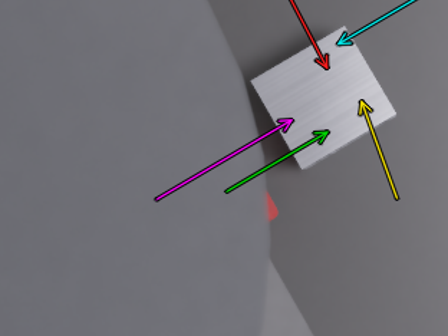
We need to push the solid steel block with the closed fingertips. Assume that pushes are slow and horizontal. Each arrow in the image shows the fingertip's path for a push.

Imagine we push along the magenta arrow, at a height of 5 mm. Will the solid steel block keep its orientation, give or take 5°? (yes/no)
yes
